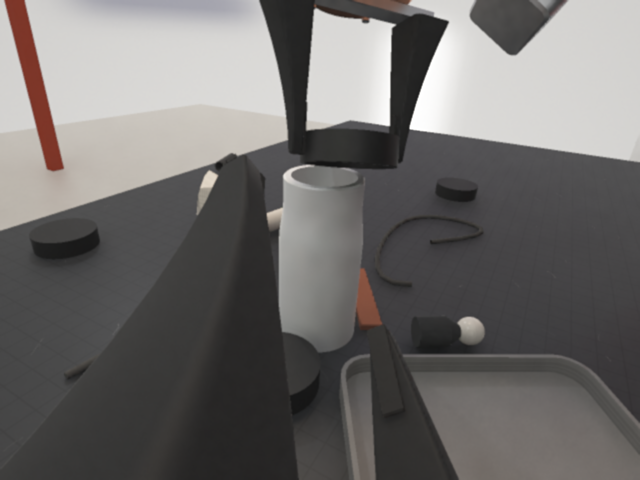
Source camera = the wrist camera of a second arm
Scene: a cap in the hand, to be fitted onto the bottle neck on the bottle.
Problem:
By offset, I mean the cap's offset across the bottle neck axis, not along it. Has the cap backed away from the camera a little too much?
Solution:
No

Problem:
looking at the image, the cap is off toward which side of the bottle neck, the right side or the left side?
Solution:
the right side

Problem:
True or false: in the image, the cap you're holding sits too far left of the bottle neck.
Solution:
False

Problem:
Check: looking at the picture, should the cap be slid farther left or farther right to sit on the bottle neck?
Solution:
Farther left

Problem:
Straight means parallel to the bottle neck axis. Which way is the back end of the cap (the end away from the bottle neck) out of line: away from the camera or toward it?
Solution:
Away from the camera
